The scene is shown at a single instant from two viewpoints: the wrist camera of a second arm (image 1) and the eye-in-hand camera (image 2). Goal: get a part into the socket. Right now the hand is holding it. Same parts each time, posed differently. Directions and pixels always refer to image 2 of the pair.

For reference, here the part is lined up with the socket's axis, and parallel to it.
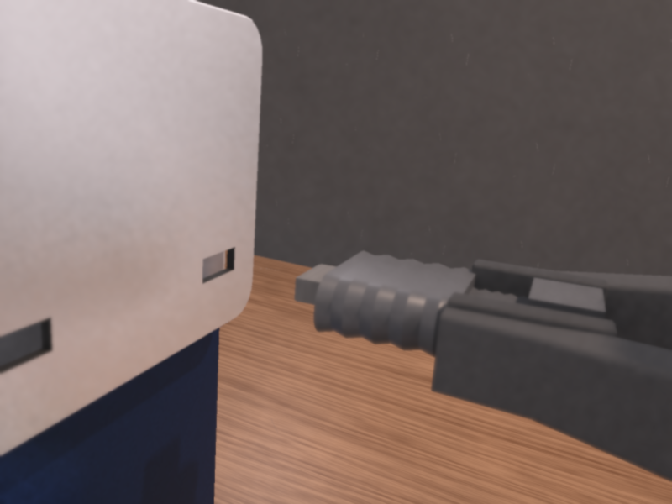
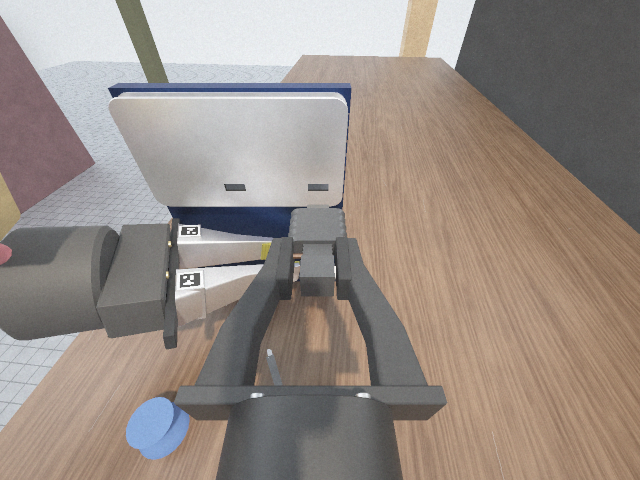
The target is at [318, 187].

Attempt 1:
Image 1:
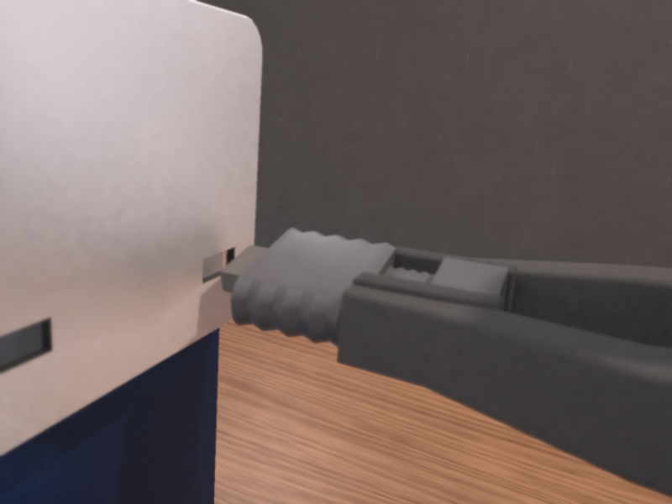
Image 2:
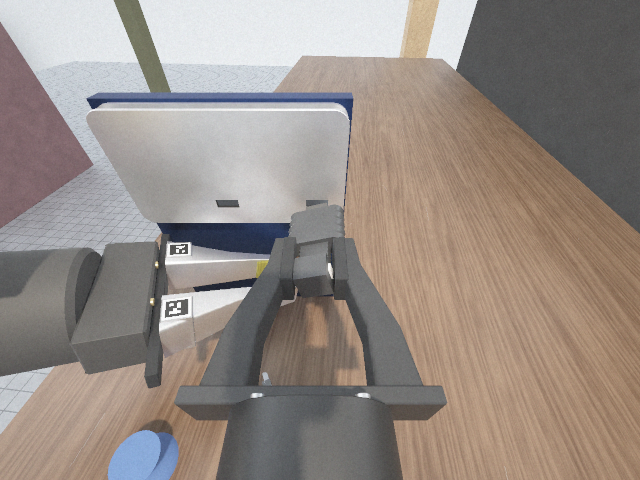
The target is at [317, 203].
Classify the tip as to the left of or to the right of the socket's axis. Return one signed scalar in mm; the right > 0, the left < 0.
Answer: 0
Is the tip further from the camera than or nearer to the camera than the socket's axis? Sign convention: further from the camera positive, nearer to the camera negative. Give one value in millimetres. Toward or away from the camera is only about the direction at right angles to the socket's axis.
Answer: 0
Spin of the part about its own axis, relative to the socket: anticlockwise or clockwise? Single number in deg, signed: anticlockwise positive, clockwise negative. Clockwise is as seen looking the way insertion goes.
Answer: 16
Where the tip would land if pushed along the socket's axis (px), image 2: [317, 203]
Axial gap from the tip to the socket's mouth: 5 mm

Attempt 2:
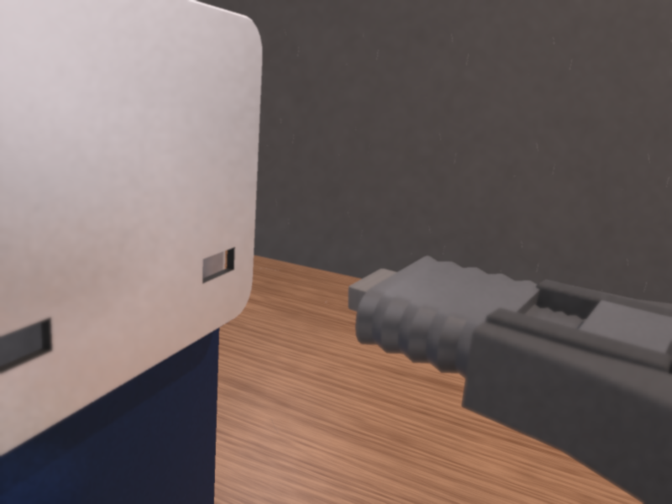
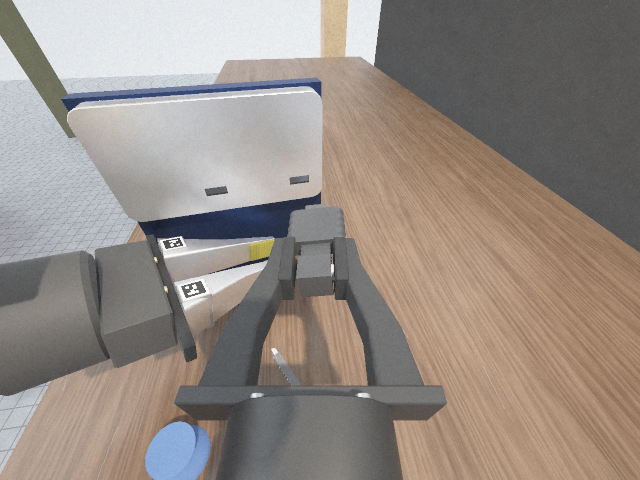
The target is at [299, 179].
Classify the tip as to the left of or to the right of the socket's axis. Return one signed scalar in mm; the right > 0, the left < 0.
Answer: 4
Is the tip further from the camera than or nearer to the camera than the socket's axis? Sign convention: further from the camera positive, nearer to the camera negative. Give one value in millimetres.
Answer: 2
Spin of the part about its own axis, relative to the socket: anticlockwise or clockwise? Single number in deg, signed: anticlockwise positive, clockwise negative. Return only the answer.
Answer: 7
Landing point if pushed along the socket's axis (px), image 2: [304, 179]
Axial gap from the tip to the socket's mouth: 39 mm

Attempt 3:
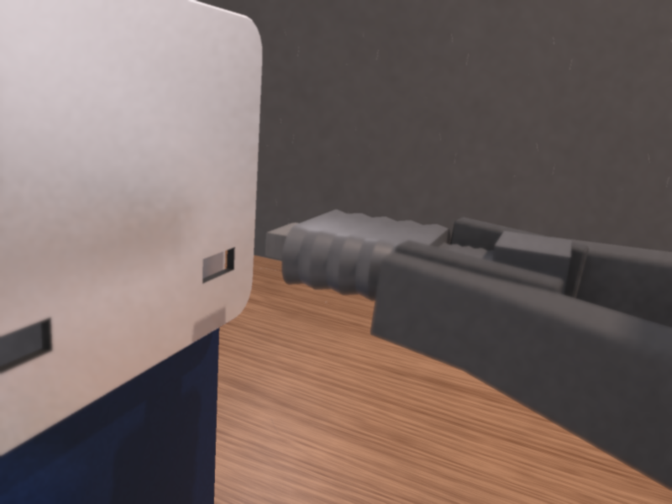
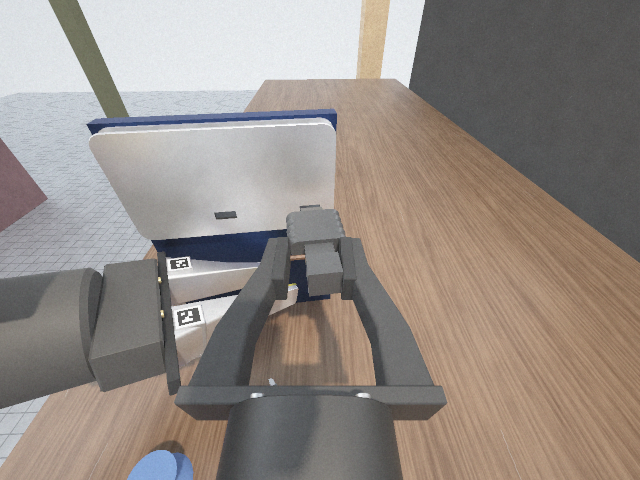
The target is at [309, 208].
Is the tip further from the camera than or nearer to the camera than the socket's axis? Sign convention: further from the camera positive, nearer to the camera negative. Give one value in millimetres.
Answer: -10
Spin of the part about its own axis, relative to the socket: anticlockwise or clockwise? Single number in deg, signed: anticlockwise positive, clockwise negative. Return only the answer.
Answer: 0
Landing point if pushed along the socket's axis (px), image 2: [308, 197]
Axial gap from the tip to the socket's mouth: 17 mm

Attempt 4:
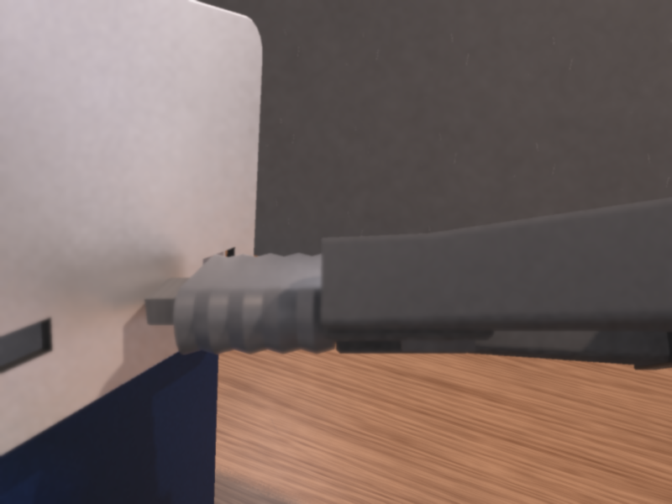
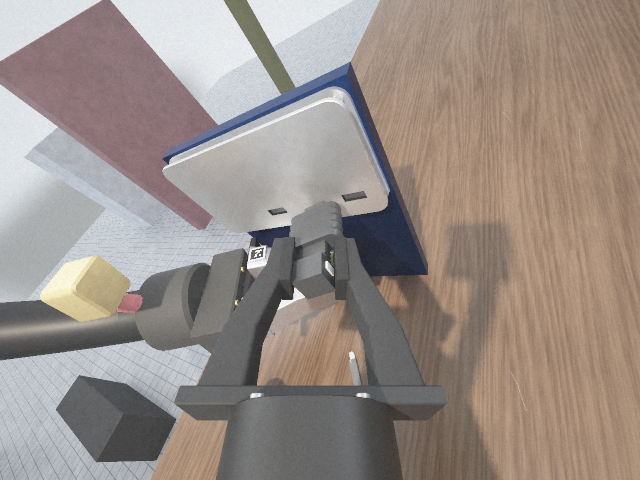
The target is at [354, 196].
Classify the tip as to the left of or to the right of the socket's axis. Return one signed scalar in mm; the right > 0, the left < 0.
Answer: -23
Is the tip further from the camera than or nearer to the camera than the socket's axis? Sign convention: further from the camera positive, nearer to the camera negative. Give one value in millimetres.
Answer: 17
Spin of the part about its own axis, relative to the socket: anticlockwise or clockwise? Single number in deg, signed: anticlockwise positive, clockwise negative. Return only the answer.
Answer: 1
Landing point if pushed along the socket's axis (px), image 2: [316, 204]
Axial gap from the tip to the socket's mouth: 3 mm

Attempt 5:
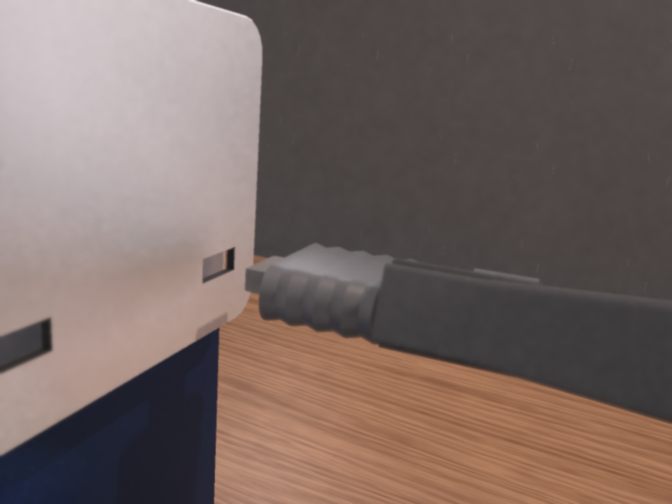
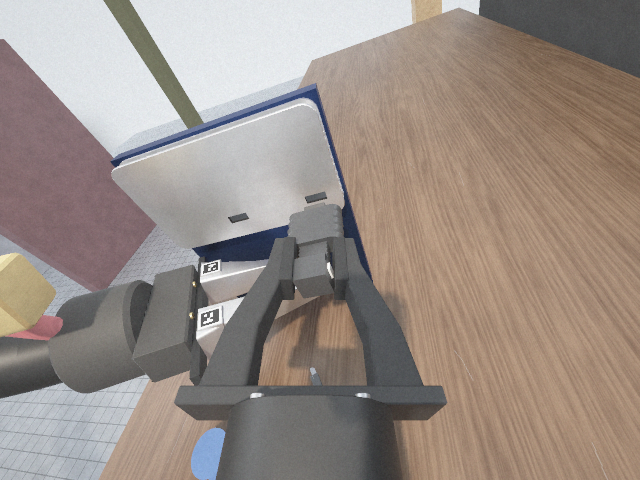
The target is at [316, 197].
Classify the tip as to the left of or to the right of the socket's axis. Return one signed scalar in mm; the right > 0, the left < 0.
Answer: 0
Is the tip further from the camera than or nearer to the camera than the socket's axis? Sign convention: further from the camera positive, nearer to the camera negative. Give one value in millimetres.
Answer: 0
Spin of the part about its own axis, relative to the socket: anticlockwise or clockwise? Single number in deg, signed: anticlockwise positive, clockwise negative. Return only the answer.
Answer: 0
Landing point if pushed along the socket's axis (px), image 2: [315, 197]
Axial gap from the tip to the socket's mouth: 12 mm
